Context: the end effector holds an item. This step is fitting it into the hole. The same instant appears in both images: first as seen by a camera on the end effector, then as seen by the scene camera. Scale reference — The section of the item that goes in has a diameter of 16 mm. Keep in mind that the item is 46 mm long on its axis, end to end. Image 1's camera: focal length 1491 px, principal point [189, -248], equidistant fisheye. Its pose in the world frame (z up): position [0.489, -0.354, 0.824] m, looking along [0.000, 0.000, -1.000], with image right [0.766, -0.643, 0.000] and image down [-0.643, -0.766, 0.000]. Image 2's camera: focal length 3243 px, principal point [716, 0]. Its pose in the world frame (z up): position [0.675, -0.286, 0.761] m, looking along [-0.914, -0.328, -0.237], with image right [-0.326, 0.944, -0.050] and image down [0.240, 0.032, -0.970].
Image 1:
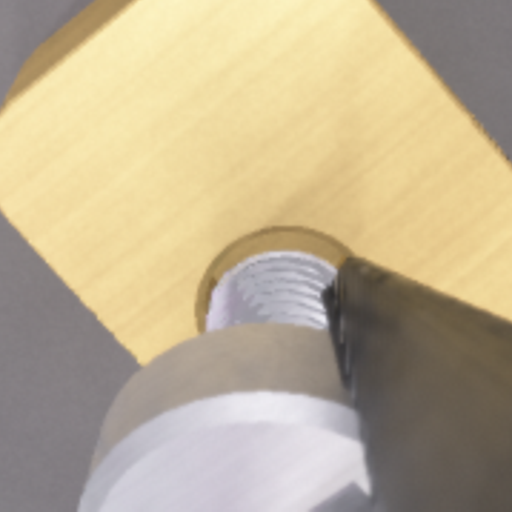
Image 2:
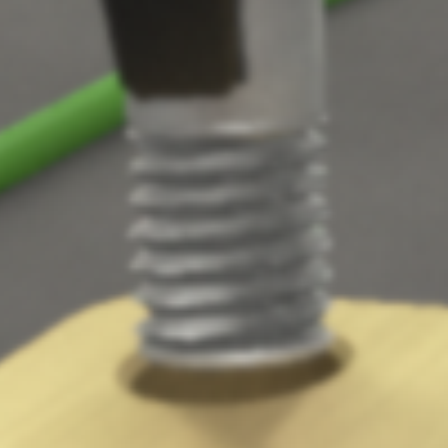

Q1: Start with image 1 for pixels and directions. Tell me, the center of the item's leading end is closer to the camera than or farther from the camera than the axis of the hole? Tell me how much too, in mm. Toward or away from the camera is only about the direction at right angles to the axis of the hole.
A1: 0.0 mm
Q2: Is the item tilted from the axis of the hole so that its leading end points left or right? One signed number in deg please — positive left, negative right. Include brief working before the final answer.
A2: Leading end at [284, 312]
30 mm back along its center line: [273, 462]
If it were straight, that would be at [305, 436]
The difference has a component of 36.5 px left
At about 11.6 px/mm, that's 36.5 / 11.6 = 3.1 mm
Its tail end leans asin(3.1 / 30) = 6° that way, so its leading end points right
So: -6
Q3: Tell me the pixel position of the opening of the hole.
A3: [284, 309]
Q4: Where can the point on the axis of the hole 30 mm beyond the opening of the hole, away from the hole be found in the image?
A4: [305, 431]
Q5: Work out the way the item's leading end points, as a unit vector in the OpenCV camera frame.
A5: [0.09, -0.09, 0.99]
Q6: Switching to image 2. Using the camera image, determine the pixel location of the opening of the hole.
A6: [235, 362]
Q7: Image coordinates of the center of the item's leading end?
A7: [234, 350]
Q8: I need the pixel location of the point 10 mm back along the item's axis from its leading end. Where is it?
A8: [230, 225]
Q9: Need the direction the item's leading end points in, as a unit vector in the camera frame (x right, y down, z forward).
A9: [0.02, 0.99, 0.12]
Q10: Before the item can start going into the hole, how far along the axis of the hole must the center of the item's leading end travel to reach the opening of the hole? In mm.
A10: 1.1 mm
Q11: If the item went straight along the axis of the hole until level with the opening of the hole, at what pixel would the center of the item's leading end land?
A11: [235, 362]
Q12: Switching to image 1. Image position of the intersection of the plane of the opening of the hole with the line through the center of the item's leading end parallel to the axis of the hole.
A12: [284, 309]
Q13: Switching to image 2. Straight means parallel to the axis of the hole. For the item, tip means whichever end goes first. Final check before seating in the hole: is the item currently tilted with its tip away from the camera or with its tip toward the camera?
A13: It is tilted with its tip 7° toward the camera.
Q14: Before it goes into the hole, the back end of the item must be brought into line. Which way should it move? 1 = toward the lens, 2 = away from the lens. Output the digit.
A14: 1
